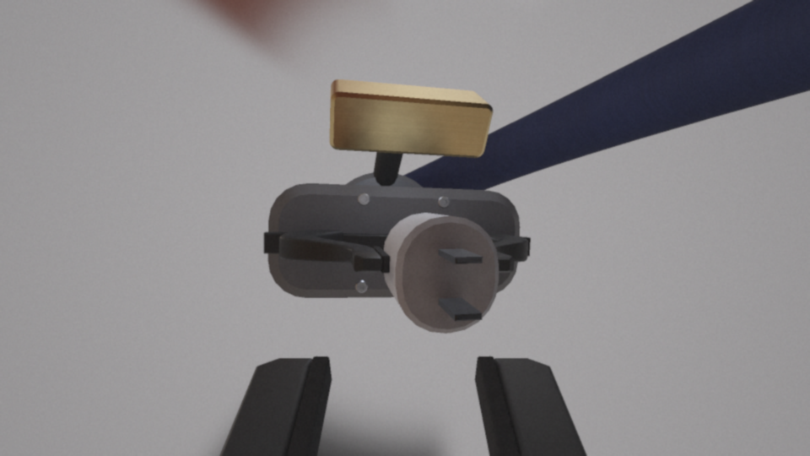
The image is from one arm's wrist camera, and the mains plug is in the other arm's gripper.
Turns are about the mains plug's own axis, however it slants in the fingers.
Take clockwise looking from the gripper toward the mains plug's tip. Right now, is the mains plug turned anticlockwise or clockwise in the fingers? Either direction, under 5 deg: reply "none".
none
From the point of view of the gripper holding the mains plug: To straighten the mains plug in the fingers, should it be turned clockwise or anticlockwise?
Anticlockwise
